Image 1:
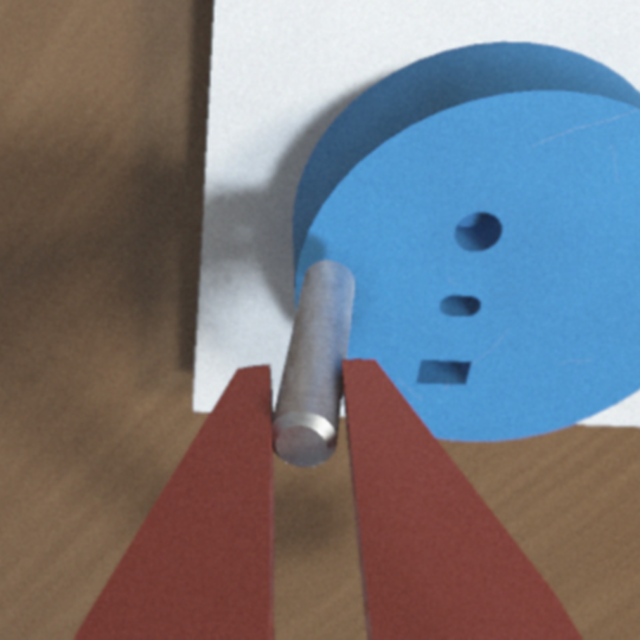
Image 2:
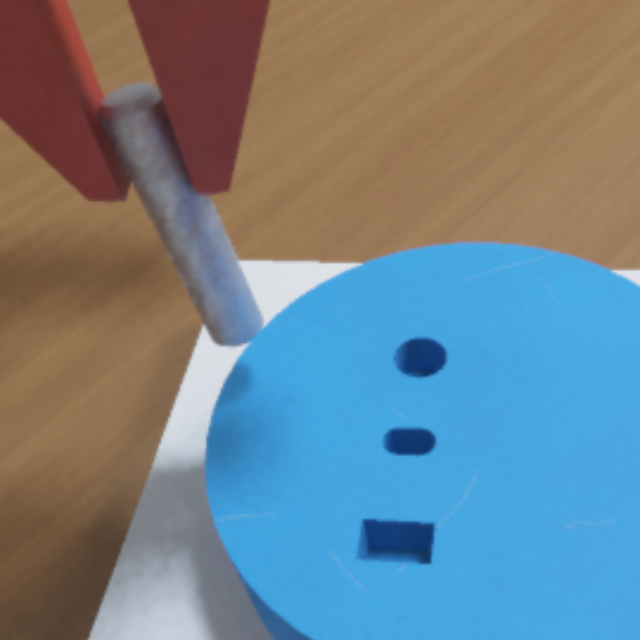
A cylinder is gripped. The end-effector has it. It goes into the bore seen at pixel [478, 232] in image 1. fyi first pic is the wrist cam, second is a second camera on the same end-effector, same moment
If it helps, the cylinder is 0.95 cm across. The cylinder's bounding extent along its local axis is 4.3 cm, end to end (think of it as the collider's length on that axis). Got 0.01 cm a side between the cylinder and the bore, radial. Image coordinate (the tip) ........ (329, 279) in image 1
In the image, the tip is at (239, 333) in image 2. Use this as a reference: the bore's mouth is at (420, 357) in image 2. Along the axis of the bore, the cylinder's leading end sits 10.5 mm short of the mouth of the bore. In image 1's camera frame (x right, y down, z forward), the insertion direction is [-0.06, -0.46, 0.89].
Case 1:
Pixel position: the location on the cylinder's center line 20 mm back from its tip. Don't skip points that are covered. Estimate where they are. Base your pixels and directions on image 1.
(318, 344)

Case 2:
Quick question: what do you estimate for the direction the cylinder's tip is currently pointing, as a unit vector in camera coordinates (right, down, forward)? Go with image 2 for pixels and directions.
[0.21, 0.71, 0.68]

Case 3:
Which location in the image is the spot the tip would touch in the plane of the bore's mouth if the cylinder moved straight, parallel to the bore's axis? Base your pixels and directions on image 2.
(253, 373)

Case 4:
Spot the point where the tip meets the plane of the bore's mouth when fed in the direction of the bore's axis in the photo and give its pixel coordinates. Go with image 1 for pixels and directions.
(326, 245)

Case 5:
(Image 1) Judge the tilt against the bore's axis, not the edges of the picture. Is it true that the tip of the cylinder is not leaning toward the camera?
Yes

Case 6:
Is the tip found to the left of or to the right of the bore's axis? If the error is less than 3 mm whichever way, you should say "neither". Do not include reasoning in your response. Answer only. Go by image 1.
Left

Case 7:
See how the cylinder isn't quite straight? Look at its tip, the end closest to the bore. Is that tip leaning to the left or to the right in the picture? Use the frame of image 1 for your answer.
Right

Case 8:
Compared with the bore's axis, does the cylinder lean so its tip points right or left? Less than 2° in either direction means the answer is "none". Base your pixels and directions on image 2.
Right

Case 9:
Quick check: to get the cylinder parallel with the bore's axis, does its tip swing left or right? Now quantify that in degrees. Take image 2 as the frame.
7° left

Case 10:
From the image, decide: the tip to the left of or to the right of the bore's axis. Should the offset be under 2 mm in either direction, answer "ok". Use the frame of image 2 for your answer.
Left
